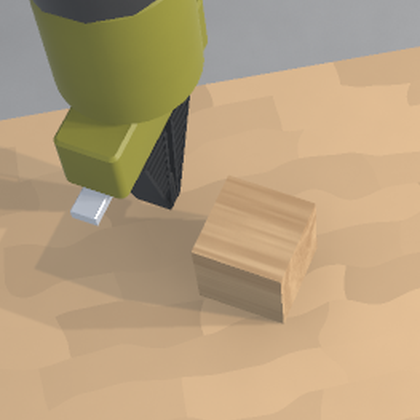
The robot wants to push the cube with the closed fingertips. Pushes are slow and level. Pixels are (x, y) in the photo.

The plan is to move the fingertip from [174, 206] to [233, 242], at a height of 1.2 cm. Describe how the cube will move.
It slides along with almost no turn.
